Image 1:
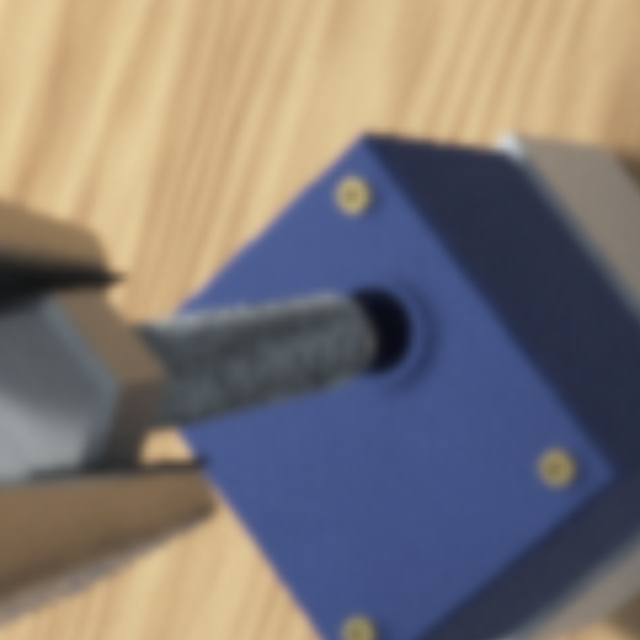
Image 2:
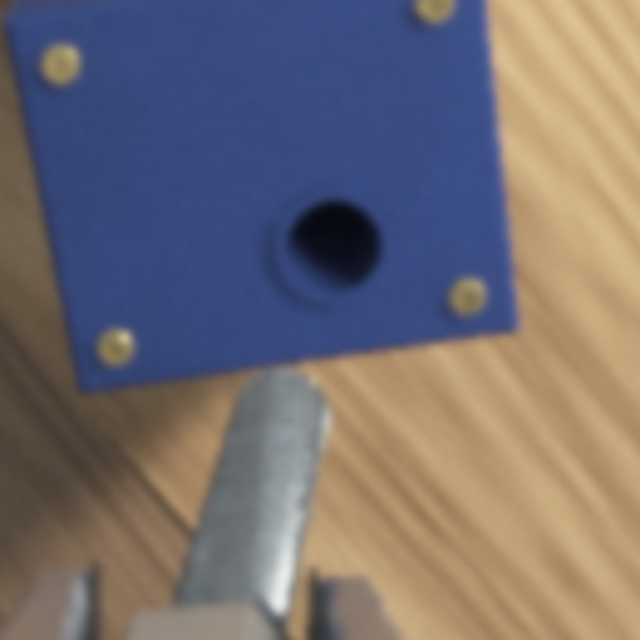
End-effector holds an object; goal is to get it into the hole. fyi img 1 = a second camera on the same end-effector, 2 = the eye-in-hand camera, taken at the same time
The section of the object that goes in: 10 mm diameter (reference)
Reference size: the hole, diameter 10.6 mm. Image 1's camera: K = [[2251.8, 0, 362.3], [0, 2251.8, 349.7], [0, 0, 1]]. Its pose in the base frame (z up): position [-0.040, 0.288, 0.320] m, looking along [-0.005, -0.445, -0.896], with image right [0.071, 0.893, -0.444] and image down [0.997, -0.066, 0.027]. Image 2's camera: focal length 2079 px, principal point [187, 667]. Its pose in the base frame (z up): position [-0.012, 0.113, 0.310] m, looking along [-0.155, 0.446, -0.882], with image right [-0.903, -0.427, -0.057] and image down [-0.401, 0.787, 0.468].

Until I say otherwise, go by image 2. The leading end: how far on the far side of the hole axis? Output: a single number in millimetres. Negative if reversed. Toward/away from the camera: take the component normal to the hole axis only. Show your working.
Image 2: leading end at [282, 411], hole at [334, 246]
Image 1: leading end at [330, 341], hole at [372, 331]
Let g be the gap along the axis, d the offset away from image 2's camera, and s the offset to the right in image 2
s ≈ -5.2 mm
In image 2 it looks 16.1 mm out along the axis: 0.28 g + 0.96 d + 0.04 s = 16.1
In image 1 it looks 4.4 mm out along the axis: 0.44 g - 0.8 d + 0.42 s = 4.4
Solving: g = 30.0 mm, d = 8.2 mm
Answer: 8.2

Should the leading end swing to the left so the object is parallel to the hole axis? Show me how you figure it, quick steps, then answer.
Leading end at [282, 411]
30 mm back along its center line: [247, 547]
If it were straight, that would be at [276, 533]
The difference has a component of 29.3 px to the left
At about 11.32 px/mm, that's 29.3 / 11.32 = 2.6 mm
Its tail end leans asin(2.6 / 30) = 5° that way, so its leading end points to the right
Answer: Yes

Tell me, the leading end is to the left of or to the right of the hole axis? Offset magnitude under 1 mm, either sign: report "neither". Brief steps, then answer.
Leading end at [282, 411], hole at [334, 246]
Gap along the axis ≈ 29.7 mm
Pushed straight in, it lands at [286, 317]
Its miss has a component of 46.5 px to the left
Scale that way ≈ 8.91 px/mm
Offset = 46.5 / 8.91 = 5.2 mm
Answer: Left

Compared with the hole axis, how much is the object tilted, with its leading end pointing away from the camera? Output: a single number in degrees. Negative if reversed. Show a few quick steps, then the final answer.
If it were straight, the object would be seen about 21° from end-on
It's seen about 24° from end-on
Its tail end leans 24 - 21 = 3° further from the camera, so its leading end points nearer to the camera
Answer: -3
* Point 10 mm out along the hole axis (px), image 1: [333, 333]
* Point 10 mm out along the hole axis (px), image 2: [334, 273]
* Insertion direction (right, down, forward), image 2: [0.06, -0.47, 0.88]
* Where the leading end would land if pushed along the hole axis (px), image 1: [448, 335]
